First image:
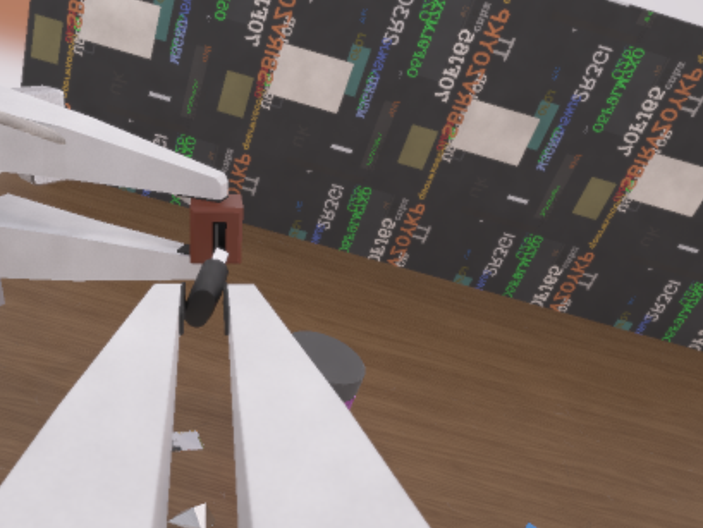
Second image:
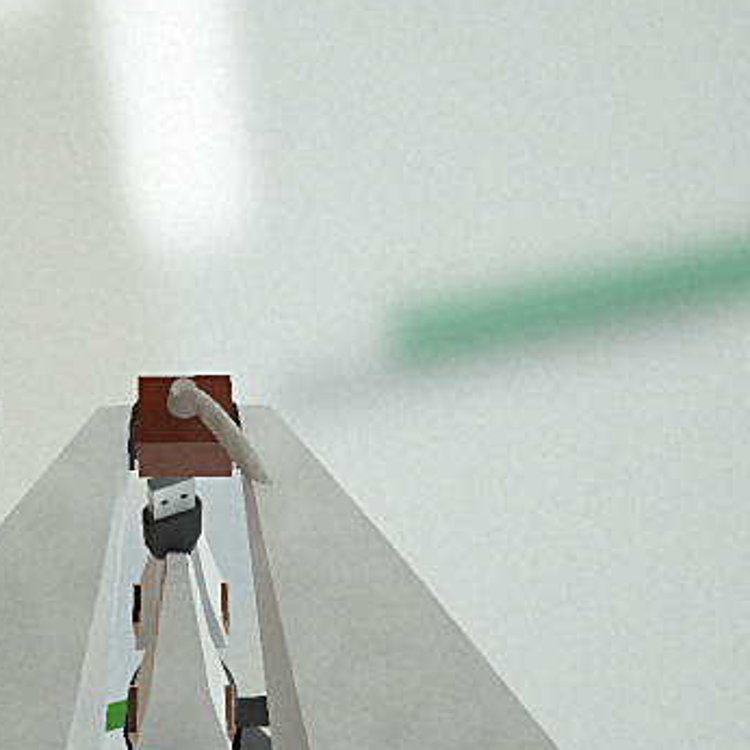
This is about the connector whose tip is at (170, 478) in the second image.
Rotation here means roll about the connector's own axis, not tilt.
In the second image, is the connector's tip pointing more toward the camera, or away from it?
toward

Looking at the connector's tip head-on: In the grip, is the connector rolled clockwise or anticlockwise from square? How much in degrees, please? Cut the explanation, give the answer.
21 degrees anticlockwise

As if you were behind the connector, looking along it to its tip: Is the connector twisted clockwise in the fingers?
yes
